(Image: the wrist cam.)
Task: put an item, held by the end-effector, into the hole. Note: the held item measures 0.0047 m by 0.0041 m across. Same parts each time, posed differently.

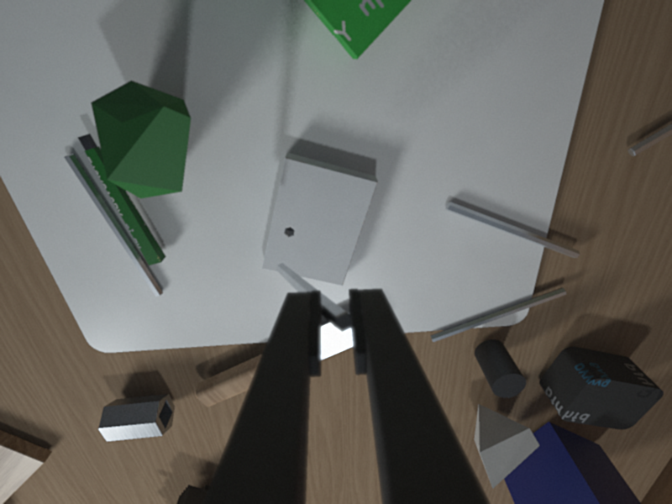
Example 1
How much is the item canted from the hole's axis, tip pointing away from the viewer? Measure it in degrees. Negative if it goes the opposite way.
+25

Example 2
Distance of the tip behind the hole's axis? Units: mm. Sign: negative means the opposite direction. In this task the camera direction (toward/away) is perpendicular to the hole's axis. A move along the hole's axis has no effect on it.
+3

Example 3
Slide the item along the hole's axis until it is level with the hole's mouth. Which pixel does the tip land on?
(287, 237)

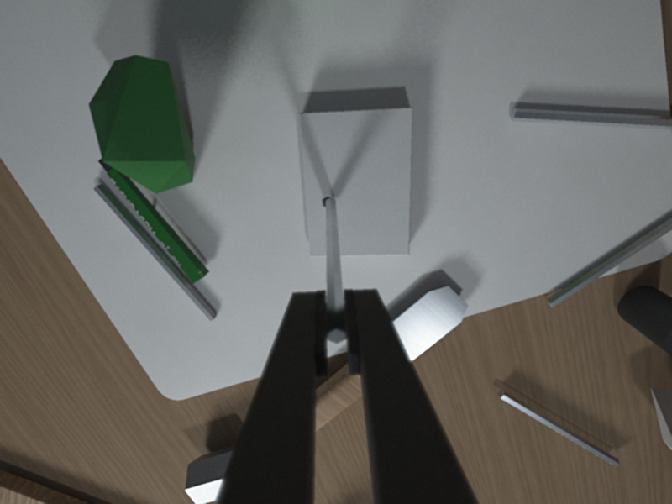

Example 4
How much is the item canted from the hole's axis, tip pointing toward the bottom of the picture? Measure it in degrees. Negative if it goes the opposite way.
-8

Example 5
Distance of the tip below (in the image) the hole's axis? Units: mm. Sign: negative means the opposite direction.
0

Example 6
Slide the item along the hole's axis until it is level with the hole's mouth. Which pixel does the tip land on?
(331, 201)

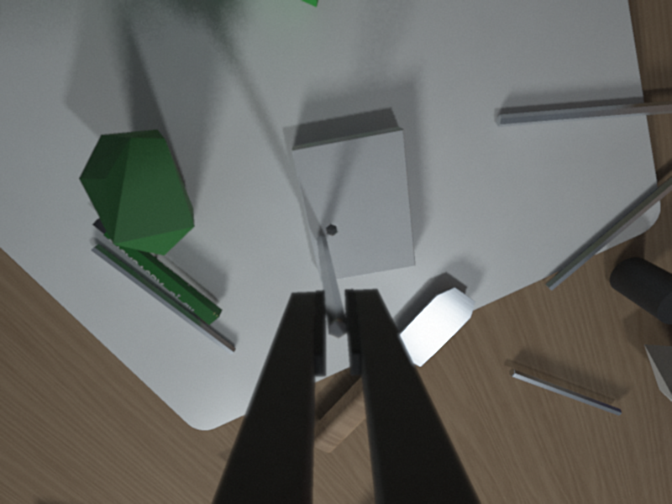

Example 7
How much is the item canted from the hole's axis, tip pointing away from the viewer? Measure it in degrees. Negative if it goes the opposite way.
+9

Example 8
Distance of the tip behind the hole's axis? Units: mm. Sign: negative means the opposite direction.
+4

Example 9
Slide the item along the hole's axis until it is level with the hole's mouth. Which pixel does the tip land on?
(321, 239)

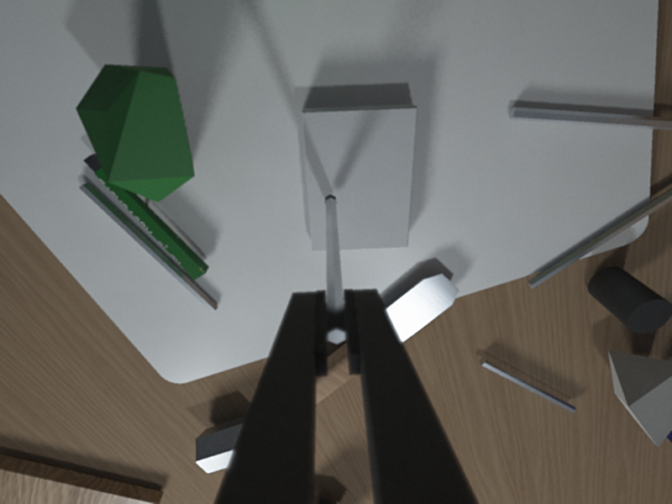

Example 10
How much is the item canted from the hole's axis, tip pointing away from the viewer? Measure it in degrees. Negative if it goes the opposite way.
0

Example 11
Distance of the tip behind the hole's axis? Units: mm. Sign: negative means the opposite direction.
0

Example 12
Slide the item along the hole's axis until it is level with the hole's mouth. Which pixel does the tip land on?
(330, 200)

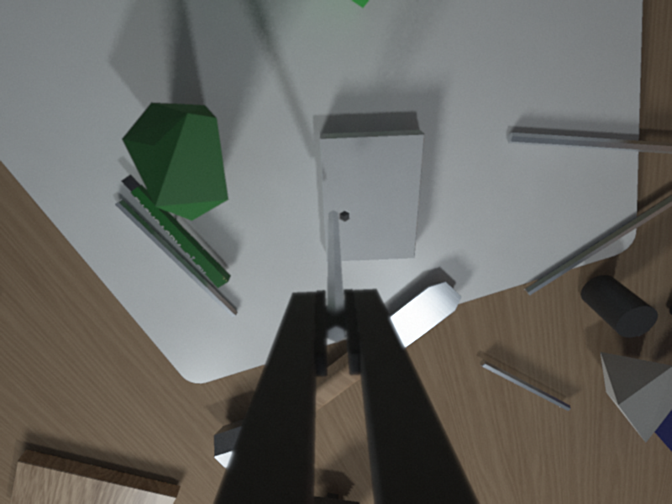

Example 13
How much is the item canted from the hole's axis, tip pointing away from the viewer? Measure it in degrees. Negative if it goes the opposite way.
+4

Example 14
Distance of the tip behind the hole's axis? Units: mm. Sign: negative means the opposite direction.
-7

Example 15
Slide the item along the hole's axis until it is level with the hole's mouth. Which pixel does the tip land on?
(332, 203)
